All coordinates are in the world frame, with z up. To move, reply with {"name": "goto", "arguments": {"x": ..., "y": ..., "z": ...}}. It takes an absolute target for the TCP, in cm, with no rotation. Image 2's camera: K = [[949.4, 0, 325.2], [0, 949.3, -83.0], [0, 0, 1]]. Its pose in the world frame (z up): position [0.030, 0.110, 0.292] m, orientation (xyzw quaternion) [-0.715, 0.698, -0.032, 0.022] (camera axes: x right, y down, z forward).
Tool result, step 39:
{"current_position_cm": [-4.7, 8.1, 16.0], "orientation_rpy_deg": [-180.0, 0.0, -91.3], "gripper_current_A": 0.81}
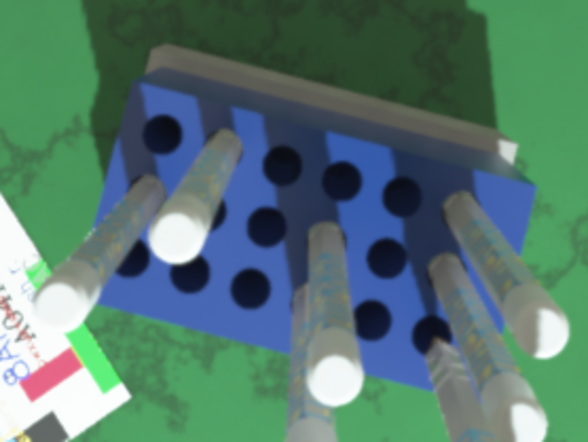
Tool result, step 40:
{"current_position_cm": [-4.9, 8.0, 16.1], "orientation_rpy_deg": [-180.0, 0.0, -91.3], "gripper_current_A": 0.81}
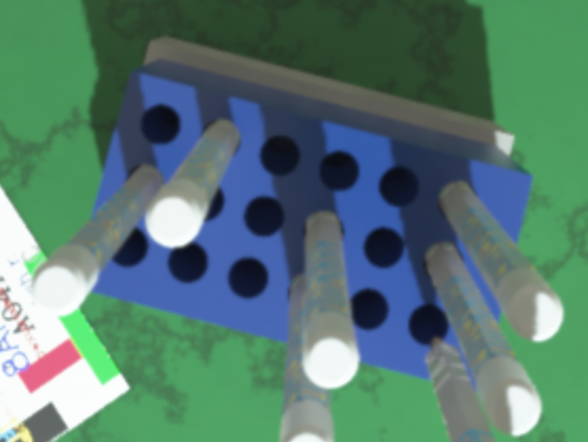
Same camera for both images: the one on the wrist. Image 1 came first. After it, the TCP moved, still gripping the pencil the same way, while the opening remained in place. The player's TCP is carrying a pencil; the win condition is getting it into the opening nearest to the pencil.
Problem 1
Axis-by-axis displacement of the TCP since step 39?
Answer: [-0.2, -0.1, 0.1]
